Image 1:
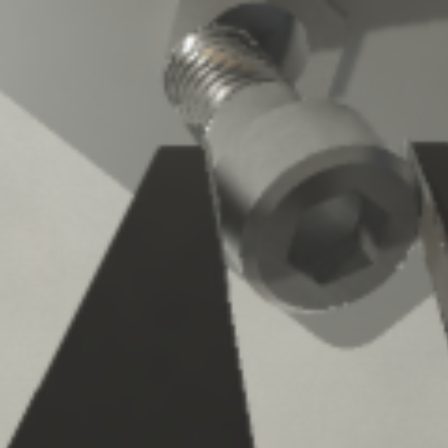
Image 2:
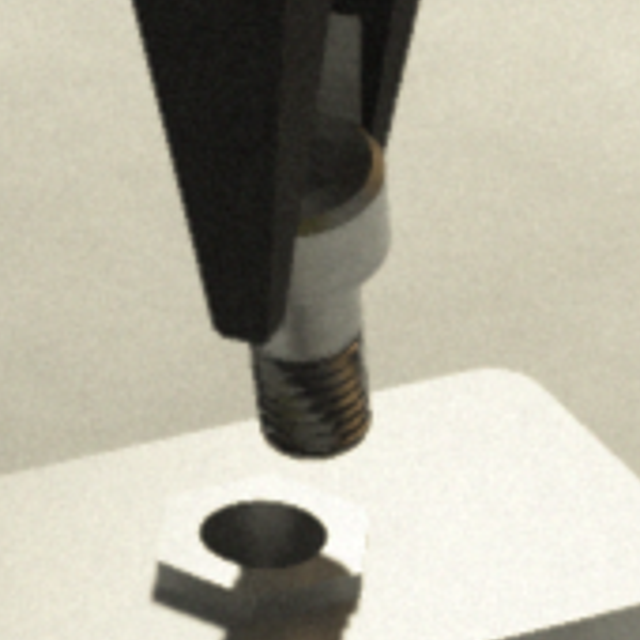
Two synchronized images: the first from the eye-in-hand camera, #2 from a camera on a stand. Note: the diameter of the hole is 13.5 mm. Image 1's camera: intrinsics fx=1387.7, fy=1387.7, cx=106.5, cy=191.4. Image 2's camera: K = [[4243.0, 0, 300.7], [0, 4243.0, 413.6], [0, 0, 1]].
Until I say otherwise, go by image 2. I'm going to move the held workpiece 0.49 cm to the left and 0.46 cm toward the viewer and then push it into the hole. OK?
No. Swing the held workpiece's back end 6° to the right and 14° away from the viewer, pivoting on its tip. Then make that move, and push it straight in.
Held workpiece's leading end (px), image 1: (210, 70)
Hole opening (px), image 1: (253, 53)
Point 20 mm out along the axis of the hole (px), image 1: (271, 133)
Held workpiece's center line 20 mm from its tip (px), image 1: (276, 156)
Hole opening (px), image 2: (263, 533)
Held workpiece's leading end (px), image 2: (315, 424)
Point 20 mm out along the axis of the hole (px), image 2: (269, 365)
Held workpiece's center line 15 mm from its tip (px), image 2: (305, 318)
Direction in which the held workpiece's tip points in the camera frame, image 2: [0.07, 0.71, 0.70]
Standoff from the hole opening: 1.06 cm
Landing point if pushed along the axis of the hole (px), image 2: (312, 511)
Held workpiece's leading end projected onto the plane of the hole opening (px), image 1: (204, 30)
